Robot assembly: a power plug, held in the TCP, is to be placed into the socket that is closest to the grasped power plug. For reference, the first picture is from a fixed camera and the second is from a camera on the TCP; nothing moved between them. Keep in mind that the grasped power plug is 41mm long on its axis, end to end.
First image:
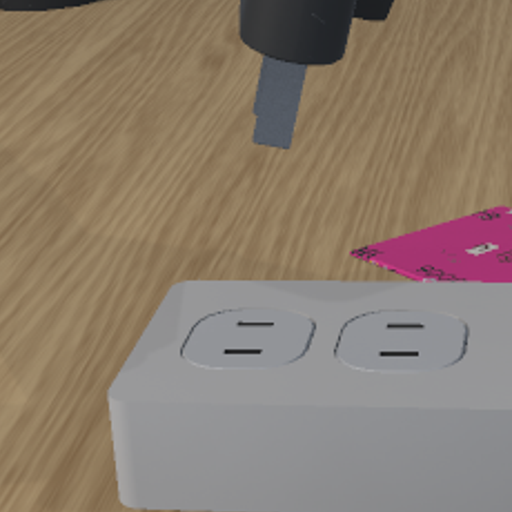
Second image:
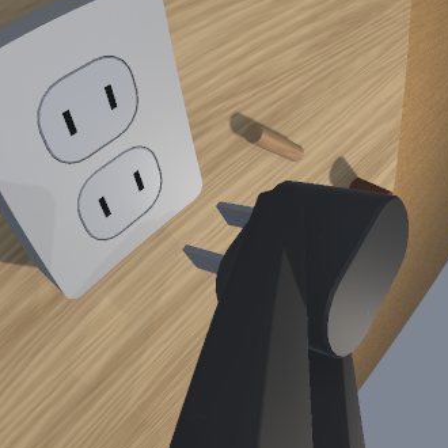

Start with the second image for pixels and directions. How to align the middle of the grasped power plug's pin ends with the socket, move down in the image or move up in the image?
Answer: Down
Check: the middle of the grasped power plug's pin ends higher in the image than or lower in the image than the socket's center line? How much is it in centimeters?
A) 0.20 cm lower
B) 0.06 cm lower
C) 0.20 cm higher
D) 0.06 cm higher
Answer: C
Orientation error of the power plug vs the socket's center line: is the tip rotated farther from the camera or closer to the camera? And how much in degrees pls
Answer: 11 degrees farther
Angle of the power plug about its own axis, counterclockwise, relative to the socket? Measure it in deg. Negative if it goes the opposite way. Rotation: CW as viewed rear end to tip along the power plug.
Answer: 10
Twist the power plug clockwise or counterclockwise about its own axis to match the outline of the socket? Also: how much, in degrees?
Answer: 10 degrees clockwise
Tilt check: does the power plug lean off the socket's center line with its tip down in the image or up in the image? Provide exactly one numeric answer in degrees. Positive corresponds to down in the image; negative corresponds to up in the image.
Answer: 11
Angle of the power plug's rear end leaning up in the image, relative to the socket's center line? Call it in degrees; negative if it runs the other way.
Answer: 11
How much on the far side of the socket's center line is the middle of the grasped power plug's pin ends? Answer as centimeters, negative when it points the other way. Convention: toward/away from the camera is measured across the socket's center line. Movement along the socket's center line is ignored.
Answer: -0.55
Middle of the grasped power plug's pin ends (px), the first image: (270, 131)
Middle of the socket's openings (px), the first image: (249, 337)
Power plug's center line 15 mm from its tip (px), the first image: (287, 44)
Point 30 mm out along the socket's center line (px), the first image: (238, 175)
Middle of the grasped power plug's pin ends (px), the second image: (206, 233)
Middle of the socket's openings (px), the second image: (122, 193)
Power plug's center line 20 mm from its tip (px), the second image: (276, 251)
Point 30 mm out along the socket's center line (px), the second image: (193, 236)
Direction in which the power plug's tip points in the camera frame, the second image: [-0.80, -0.22, 0.55]
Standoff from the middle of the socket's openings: 3.73 cm
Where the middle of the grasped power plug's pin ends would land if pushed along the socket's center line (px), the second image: (112, 179)
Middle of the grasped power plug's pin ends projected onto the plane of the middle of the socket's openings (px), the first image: (281, 336)
